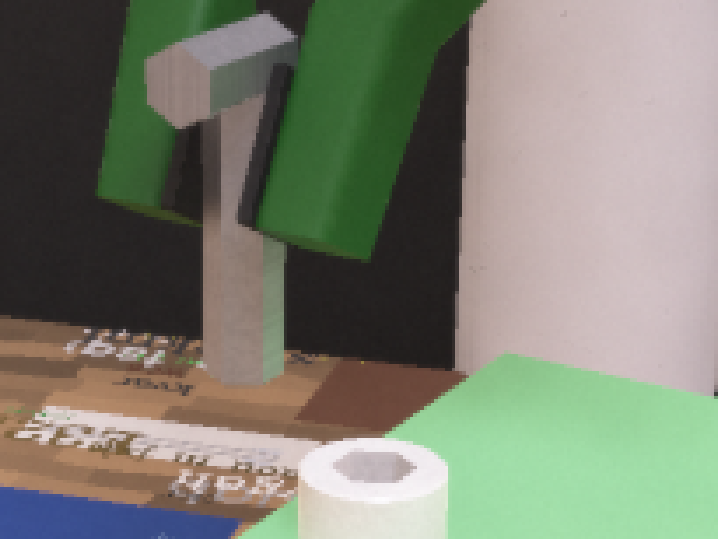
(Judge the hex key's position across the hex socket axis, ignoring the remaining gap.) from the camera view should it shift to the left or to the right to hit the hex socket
to the right

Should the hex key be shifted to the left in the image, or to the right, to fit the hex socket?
It should be shifted to the right.

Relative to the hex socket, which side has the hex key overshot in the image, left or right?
Left

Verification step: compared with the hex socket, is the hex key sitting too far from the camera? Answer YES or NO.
YES
